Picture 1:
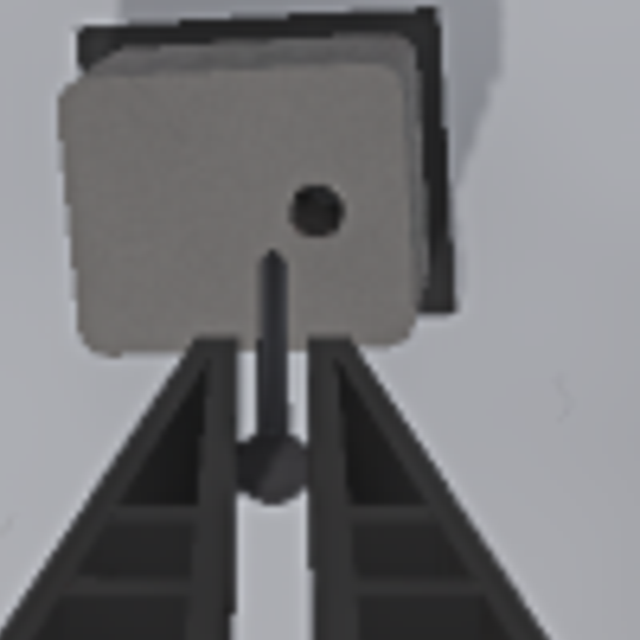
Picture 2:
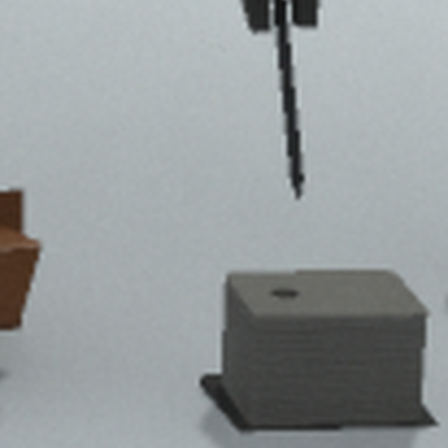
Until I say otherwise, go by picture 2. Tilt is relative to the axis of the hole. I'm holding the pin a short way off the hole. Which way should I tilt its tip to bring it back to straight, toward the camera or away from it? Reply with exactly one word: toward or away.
away
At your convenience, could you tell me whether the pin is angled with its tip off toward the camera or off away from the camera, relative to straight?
Toward
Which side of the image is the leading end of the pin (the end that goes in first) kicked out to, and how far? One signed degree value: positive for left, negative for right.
-9°
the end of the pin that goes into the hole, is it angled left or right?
right
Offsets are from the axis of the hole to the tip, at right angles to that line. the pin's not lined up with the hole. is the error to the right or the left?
to the right
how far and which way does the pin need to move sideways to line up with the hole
1.7 mm left
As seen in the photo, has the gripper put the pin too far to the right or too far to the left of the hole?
It has put it too far to the right.
